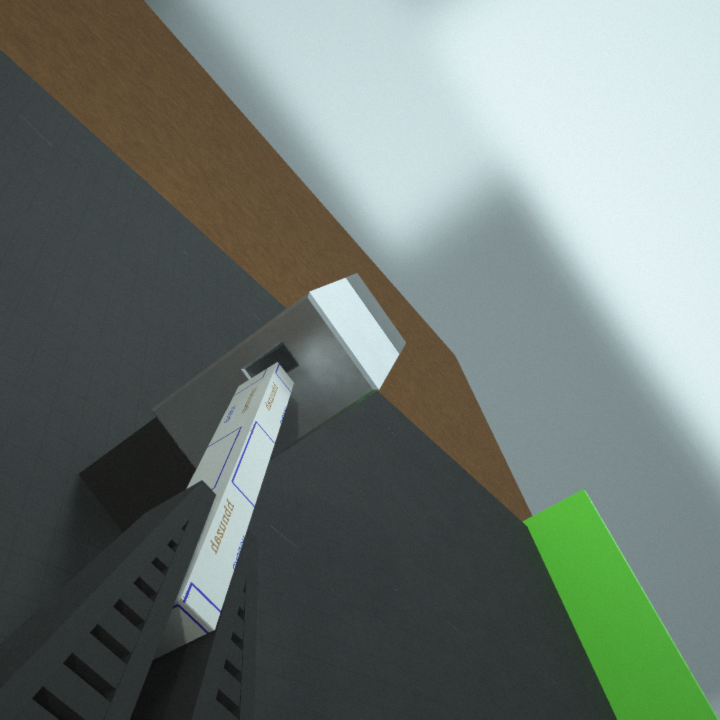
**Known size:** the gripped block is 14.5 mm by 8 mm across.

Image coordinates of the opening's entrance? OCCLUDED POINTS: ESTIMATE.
[271, 367]
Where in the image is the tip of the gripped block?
[266, 384]
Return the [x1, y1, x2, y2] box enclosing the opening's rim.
[243, 342, 298, 392]
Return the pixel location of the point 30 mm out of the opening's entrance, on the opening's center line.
[232, 394]
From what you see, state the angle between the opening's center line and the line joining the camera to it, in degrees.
23°
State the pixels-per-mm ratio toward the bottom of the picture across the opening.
3.2
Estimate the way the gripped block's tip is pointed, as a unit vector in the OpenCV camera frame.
[0.04, -0.41, 0.91]
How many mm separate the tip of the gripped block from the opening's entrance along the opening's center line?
8.3 mm
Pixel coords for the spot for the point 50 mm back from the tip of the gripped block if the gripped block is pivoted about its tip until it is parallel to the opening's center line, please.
[187, 444]
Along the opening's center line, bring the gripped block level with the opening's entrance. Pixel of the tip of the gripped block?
[275, 377]
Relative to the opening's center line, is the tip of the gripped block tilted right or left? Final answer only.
Left
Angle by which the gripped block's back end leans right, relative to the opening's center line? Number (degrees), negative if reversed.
8
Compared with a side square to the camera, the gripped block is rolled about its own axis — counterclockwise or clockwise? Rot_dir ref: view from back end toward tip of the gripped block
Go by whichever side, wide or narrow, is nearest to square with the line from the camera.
Clockwise
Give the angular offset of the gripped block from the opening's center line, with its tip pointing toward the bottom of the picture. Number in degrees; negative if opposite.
-12
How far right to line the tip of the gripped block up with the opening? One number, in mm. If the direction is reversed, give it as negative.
-1.3
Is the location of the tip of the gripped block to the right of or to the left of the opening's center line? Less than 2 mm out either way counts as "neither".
neither
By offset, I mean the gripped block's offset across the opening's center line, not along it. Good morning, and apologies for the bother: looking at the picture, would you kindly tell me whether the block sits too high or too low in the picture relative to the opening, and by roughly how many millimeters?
Too low, by 3.0 mm
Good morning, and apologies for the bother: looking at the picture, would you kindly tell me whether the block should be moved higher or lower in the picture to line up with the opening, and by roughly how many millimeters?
Higher, by 3.0 mm
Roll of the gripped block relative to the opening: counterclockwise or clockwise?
Clockwise
